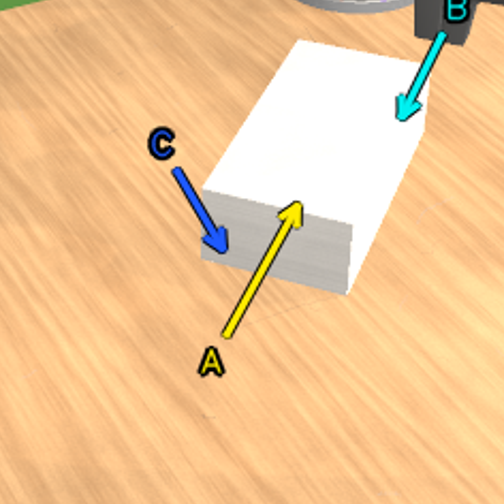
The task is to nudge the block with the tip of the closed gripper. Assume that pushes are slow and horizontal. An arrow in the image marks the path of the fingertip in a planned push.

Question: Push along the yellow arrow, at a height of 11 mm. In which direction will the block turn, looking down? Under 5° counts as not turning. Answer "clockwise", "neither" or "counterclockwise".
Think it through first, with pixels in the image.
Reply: The push goes from [226, 335] to [297, 205].
In the image, it goes mostly up.
The center of mass is at [320, 158]. Projected to the push's height, it's at [320, 164].
The push's line passes through the center of mass.
Pushing up, through the center of mass, slides it with almost no turn.
Answer: neither
